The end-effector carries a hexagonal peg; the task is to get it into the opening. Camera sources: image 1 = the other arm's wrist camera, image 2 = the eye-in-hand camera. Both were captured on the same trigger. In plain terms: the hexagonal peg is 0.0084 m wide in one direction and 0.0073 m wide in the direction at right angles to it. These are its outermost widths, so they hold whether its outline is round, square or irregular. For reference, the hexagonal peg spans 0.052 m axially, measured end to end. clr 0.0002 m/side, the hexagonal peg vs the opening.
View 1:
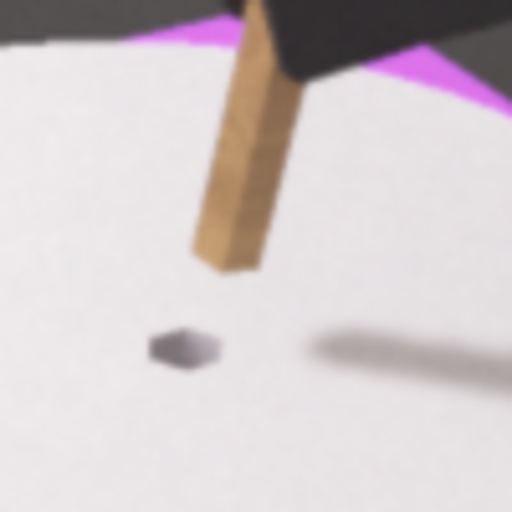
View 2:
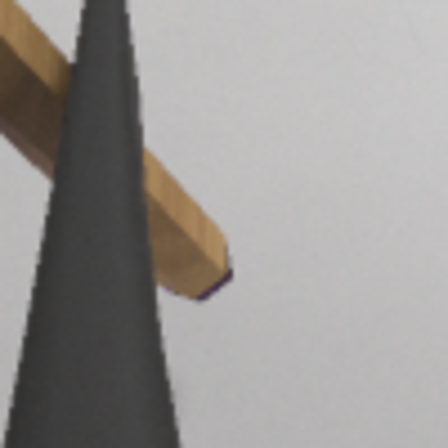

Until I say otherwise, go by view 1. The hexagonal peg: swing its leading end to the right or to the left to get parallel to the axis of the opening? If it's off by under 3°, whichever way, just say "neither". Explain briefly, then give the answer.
Leading end at x=226, y=251
20 mm back along its center line: x=262, y=105
If it were straight, that would be at x=232, y=73
The difference has a component of 30.6 px to the right
At about 10.28 px/mm, that's 30.6 / 10.28 = 3.0 mm
Its back end leans asin(3.0 / 20) = 9° that way, so its leading end points to the left
Answer: Right
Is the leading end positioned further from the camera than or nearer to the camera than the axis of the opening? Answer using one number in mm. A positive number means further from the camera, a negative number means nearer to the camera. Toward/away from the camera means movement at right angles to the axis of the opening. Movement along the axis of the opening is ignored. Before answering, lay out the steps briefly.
View 1: leading end at x=226, y=251, opening at x=186, y=349
View 2: leading end at x=195, y=263, opening at x=195, y=266
Let g be the gap along the axis, d the offset away from view 1's camera, and s the offset to the right in view 1
s ≈ 3.8 mm
In view 1 it looks 9.9 mm out along the axis: 0.86 g + 0.51 d = 9.9
In view 2 it looks 0.0 mm across the axis (right is positive): 0.82 d - 0.57 s = 0.0
Solving: g = 9.9 mm, d = 2.6 mm
Answer: 2.6
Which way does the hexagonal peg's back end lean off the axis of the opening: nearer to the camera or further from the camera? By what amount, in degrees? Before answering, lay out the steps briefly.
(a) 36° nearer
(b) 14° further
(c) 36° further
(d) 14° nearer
If it were straight, the hexagonal peg would be seen about 61° from end-on
It's seen about 47° from end-on
Its back end leans 61 - 47 = 14° nearer to the camera, so its leading end points further from the camera
Answer: d
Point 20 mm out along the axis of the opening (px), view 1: x=190, y=175
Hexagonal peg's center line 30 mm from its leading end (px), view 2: x=62, y=126
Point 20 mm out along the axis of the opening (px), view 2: x=177, y=174
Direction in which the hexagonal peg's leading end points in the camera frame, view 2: [0.39, 0.57, 0.73]
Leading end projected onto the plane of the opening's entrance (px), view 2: x=203, y=305
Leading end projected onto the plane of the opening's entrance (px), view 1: x=224, y=336
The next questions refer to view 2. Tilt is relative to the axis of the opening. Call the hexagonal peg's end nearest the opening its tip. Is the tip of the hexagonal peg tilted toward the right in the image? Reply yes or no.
yes
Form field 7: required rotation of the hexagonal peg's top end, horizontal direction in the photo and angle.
Right, 17°
